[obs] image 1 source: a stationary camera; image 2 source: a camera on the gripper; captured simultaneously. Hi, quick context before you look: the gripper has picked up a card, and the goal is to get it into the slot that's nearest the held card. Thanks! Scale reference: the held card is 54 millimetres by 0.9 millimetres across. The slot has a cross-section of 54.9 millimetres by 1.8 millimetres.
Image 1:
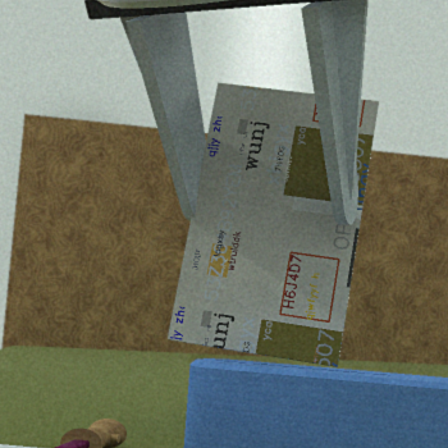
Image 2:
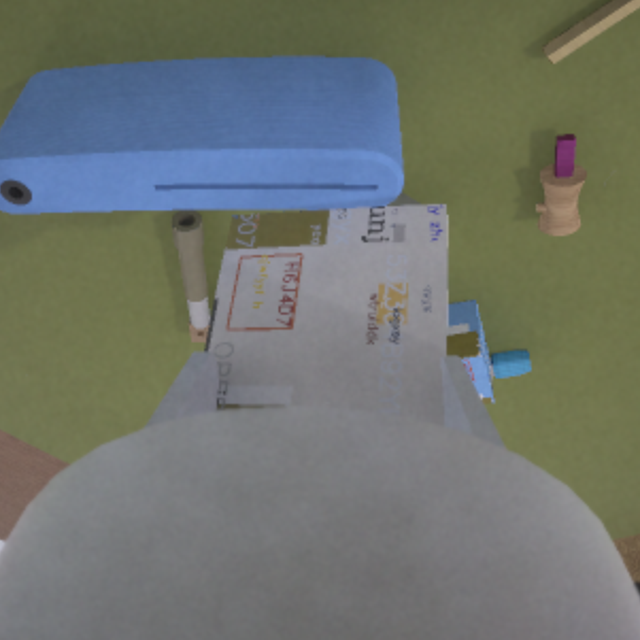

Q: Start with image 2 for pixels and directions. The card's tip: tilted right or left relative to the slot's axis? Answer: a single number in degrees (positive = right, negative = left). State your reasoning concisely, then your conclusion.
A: Tip at [336, 209]
50 mm back along its center line: [314, 403]
If it were straight, that would be at [331, 393]
The difference has a component of 14.8 px left
At about 4.92 px/mm, that's 14.8 / 4.92 = 3.0 mm
Its rear end leans asin(3.0 / 50) = 3° that way, so its tip points right
=> 3
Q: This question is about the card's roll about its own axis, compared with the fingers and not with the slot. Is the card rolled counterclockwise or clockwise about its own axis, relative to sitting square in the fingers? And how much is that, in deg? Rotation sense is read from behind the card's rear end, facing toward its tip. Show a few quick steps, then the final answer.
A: Across its tip, its midline runs from [238, 215] to [441, 204]
Square in the fingers, that would run from [233, 202] to [440, 218]
So it's rolled about 12° counterclockwise
=> counterclockwise, 12 degrees
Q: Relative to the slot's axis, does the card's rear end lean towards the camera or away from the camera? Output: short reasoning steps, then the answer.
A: If it were straight, the card would be seen about 46° from end-on
It's seen about 53° from end-on
Its rear end leans 53 - 46 = 7° away from the camera, so its tip points towards the camera
=> away
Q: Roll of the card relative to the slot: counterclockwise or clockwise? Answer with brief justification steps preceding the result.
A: Across its tip, its midline runs from [238, 215] to [441, 204]
Matched to the slot, that would run from [233, 203] to [440, 217]
So it's rolled about 12° counterclockwise
=> counterclockwise
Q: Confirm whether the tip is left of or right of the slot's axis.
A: right
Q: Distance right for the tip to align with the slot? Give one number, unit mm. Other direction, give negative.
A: -18.1
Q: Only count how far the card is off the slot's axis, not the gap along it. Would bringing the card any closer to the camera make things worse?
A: No
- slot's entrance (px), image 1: [299, 367]
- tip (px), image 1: [251, 353]
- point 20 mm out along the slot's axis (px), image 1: [303, 299]
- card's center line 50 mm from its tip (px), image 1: [278, 197]
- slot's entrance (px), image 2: [263, 186]
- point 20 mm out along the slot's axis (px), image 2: [255, 249]
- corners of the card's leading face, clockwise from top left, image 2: [237, 214], [440, 203], [441, 205], [238, 216]
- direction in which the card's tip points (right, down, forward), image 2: [0.08, -0.88, 0.47]
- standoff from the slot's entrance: 2.6 mm
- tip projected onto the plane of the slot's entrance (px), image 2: [336, 201]
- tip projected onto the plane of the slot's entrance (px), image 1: [250, 361]
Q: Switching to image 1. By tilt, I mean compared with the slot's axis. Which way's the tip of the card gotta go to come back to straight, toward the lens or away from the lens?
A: Away
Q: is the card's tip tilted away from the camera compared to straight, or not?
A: no
